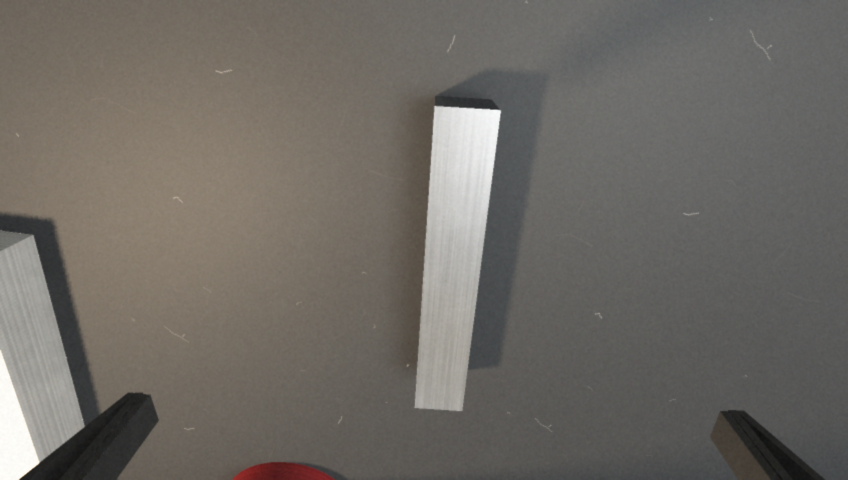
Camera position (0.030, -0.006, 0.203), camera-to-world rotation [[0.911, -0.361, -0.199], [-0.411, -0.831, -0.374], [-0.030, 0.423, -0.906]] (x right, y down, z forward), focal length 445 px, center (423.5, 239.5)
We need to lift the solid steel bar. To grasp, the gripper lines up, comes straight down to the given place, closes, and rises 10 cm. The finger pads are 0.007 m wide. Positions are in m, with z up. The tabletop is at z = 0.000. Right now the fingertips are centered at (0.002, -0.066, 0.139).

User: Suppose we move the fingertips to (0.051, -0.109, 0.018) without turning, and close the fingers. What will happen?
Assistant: A finger hits the solid steel bar on the way in.
